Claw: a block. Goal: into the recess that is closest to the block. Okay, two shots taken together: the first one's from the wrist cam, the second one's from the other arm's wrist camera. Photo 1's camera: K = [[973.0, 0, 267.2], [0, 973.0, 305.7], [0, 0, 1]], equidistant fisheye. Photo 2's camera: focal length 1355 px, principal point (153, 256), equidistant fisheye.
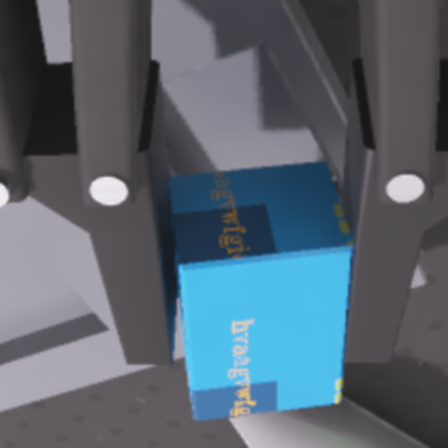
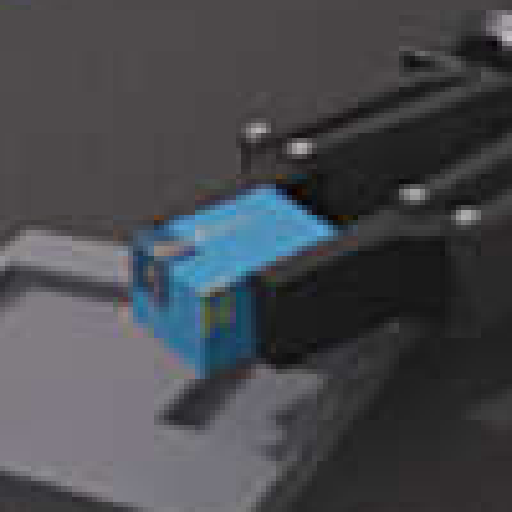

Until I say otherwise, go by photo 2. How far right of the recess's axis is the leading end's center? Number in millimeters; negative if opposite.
-2
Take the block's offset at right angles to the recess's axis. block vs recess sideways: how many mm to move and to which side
2 mm, right
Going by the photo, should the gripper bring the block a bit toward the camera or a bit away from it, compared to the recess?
A bit away from the camera, 4 mm.
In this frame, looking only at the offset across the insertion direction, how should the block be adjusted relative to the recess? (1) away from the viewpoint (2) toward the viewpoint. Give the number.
1
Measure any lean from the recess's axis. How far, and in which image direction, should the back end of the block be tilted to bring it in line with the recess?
6.3° to the left
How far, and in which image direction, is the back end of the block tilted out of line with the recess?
6.3° to the right
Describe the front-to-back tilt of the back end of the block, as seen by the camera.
Leaning toward the camera
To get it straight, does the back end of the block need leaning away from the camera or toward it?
Away from the camera
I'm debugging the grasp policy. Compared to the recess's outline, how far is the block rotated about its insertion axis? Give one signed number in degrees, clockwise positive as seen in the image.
24.7°
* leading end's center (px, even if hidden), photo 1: (248, 250)
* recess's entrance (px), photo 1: (239, 154)
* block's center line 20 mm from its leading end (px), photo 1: (268, 342)
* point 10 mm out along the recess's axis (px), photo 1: (238, 193)
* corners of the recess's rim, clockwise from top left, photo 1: (123, 104), (262, 49), (346, 201), (220, 244)
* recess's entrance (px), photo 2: (253, 385)
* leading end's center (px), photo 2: (235, 318)
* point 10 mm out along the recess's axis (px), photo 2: (249, 346)
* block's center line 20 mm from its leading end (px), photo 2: (237, 236)
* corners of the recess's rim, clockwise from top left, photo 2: (240, 334), (341, 353), (268, 443), (160, 418)
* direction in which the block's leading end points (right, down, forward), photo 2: [0.01, 0.84, 0.55]
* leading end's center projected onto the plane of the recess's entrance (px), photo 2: (243, 396)
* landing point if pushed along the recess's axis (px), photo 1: (249, 172)
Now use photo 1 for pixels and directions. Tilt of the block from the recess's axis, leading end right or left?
left
